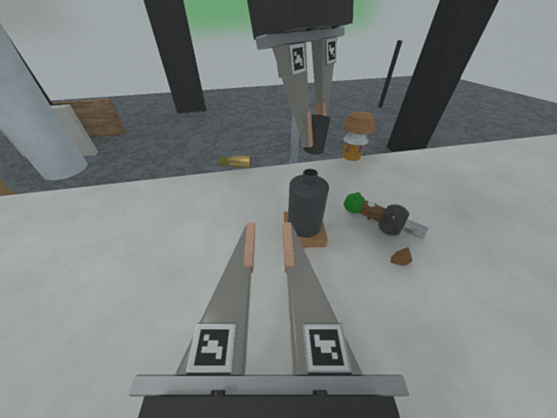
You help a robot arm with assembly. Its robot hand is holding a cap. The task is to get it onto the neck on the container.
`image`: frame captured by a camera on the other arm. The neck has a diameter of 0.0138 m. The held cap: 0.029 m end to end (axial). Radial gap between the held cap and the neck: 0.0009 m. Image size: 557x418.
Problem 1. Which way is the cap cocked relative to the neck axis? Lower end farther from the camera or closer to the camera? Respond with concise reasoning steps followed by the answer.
If it were straight, the cap would be seen about 63° from end-on
It's seen about 68° from end-on
Its rear end leans 68 - 63 = 5° farther from the camera, so its lower end points closer to the camera
=> Closer
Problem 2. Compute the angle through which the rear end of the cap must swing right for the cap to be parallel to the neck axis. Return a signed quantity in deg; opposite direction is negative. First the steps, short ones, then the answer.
Lower end at (313, 150)
20 mm back along its center line: (317, 128)
If it were straight, that would be at (316, 129)
The difference has a component of 1.1 px right
At about 1.2 px/mm, that's 1.1 / 1.2 = 0.9 mm
Its rear end leans asin(0.9 / 20) = 3° that way, so its lower end points left
=> -3
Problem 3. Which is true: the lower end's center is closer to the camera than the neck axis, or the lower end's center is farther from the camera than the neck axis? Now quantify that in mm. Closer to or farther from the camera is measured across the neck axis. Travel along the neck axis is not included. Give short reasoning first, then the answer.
Lower end at (313, 150), neck at (310, 172)
Gap along the axis ≈ 15.1 mm
Pushed straight on, it lands at (311, 164)
Its miss has a component of 7.6 px farther from the camera
Scale that way ≈ 0.58 px/mm
Offset = 7.6 / 0.58 = 13.1 mm
=> 13.1 mm farther
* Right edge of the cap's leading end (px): (323, 151)
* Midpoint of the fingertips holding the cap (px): (314, 141)
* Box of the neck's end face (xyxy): [302, 168, 318, 176]
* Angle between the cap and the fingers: 13°
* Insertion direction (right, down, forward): [0.03, 0.76, 0.65]
